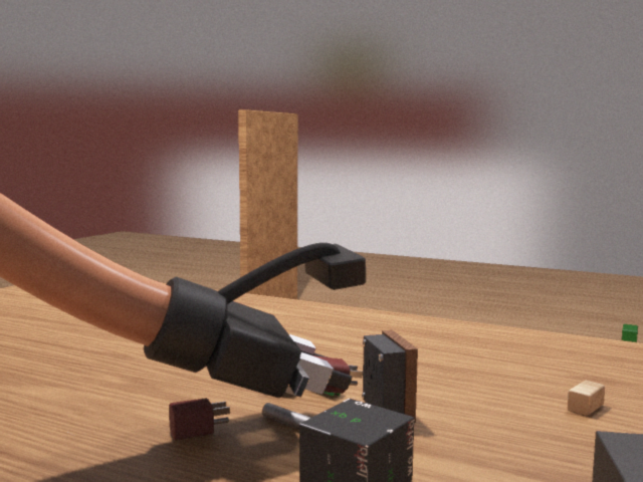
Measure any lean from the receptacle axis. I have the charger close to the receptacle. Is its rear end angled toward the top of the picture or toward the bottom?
Top
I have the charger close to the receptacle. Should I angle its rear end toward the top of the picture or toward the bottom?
Bottom
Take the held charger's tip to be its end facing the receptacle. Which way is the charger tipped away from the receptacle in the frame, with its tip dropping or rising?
dropping
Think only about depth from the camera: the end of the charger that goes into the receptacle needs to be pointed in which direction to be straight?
Toward the camera
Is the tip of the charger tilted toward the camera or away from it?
away
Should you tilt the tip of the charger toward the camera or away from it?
toward
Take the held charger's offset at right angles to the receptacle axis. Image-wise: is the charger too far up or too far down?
Too far down
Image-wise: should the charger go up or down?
Up
